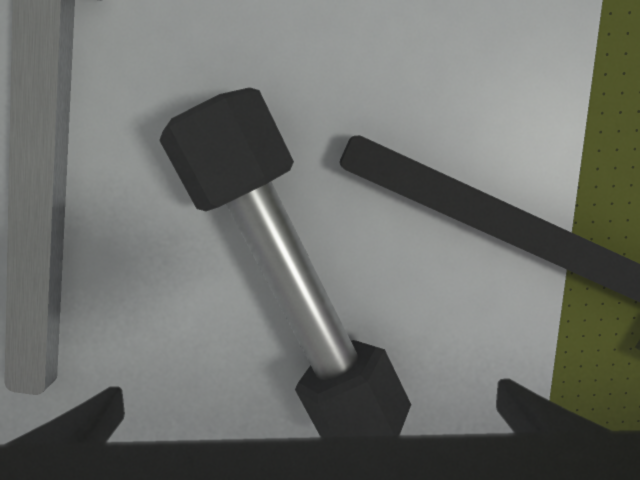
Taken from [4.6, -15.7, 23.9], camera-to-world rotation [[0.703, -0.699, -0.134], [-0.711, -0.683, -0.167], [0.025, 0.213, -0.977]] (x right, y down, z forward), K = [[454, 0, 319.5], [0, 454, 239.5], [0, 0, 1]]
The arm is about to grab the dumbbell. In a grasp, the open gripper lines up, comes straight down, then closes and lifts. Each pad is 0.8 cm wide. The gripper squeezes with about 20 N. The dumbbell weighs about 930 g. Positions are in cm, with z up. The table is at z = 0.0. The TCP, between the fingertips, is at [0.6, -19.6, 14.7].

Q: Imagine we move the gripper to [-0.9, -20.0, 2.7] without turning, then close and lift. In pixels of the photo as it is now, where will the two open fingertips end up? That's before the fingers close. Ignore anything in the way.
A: [208, 286] and [378, 283]

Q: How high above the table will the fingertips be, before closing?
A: 2.7 cm

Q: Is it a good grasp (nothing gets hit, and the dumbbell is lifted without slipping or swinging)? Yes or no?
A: No

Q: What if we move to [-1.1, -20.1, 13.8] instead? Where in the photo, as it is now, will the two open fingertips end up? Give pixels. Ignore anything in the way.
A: [111, 437] and [444, 430]

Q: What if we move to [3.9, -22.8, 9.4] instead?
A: [322, 308] and [564, 304]
